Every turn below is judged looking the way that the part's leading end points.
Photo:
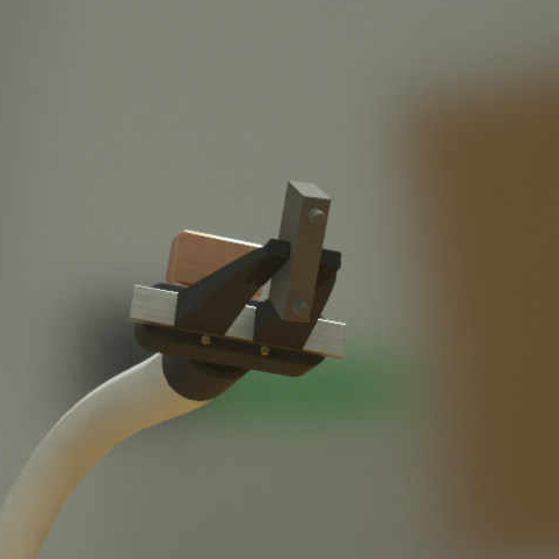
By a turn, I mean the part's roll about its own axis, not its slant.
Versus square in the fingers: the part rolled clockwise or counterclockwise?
Clockwise
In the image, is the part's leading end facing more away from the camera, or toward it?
Toward
